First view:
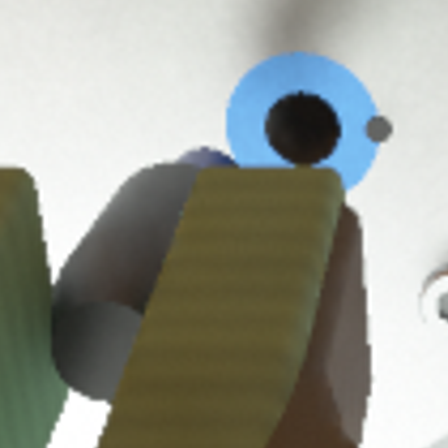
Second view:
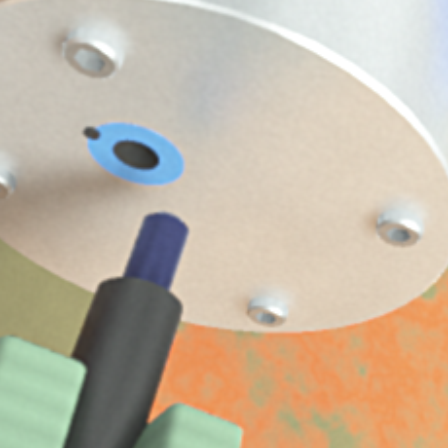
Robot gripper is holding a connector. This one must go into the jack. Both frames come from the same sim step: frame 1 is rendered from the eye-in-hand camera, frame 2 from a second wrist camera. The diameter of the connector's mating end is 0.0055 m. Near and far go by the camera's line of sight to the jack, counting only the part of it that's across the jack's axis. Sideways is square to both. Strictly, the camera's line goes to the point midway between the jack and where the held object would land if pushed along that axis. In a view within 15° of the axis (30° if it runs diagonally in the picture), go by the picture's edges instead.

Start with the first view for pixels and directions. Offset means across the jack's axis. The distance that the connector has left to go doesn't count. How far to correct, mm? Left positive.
-4.1 mm
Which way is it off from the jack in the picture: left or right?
Left
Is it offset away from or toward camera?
Away
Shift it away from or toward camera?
Toward
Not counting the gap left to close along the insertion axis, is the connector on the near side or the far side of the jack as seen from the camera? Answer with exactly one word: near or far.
far
